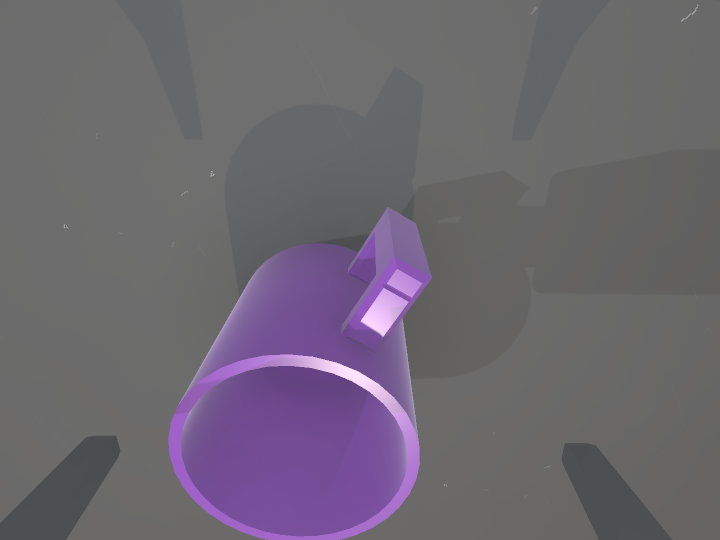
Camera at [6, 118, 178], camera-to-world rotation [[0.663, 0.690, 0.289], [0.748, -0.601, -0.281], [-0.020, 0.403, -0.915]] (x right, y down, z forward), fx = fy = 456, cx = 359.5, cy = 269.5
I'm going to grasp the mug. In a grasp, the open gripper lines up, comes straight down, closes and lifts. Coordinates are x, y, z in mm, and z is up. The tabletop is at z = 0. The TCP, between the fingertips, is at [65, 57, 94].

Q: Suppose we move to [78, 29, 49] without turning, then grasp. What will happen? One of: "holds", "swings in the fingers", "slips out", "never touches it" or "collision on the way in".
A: holds

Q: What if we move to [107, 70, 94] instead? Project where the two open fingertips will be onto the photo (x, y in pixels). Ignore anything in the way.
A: [279, 510] and [695, 518]

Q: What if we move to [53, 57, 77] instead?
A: [114, 370] and [514, 376]

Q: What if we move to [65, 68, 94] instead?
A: [146, 420] and [604, 427]

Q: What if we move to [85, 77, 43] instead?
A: [272, 339] and [587, 343]

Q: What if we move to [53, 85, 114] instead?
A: [100, 412] and [710, 421]

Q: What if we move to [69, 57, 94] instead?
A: [132, 453] and [572, 460]
